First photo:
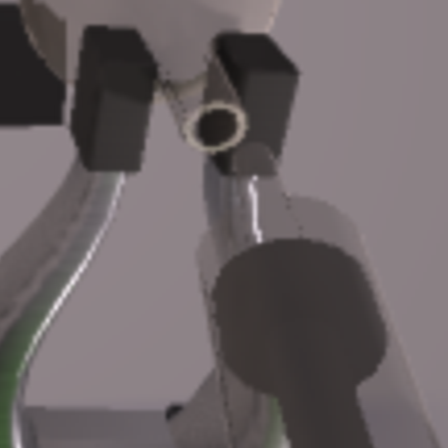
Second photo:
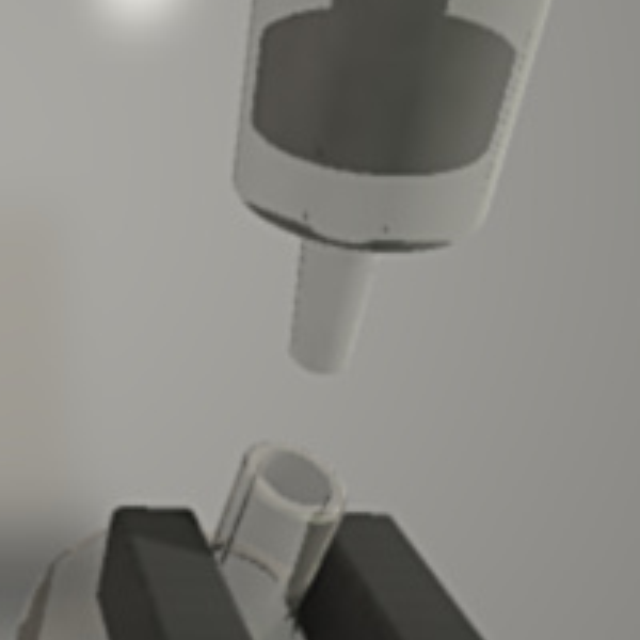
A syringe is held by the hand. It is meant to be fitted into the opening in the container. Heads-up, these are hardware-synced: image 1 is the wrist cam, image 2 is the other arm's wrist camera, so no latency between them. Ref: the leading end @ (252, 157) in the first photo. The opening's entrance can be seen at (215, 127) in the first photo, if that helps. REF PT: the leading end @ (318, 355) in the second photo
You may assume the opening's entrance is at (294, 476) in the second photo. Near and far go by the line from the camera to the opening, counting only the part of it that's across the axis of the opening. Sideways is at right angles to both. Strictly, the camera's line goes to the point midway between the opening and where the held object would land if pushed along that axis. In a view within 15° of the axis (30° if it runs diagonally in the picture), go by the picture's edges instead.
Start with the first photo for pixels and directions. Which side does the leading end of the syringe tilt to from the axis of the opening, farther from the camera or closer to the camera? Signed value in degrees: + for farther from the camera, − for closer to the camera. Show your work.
If it were straight, the syringe would be seen about 42° from end-on
It's seen about 38° from end-on
Its tail end leans 42 - 38 = 4° closer to the camera, so its leading end points farther from the camera
So: 4
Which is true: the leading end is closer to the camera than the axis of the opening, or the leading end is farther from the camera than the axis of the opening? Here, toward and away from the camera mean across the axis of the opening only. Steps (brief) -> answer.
The first photo: leading end at (252, 157), opening at (215, 127)
The second photo: leading end at (318, 355), opening at (294, 476)
Let g be the gap along the axis, d the offset away from the first photo's camera, and s the offset to the right in the first photo
s ≈ 2.4 mm
In the first photo it looks 4.6 mm out along the axis: 0.64 g + 0.76 d - 0.01 s = 4.6
In the second photo it looks 9.7 mm out along the axis: 0.73 g - 0.22 d + 0.65 s = 9.7
Solving: g = 10.4 mm, d = -2.6 mm
So: Closer
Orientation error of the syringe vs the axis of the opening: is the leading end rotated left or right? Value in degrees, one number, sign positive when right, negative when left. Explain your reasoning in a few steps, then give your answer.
Leading end at (252, 157)
30 mm back along its center line: (308, 366)
If it were straight, that would be at (361, 371)
The difference has a component of 45.5 px left
At about 11.77 px/mm, that's 45.5 / 11.77 = 3.9 mm
Its tail end leans asin(3.9 / 30) = 7° that way, so its leading end points right
So: 7
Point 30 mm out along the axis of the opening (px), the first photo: (302, 311)
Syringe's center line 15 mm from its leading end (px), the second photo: (348, 202)
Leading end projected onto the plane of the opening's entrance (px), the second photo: (282, 443)
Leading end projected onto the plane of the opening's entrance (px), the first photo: (225, 104)
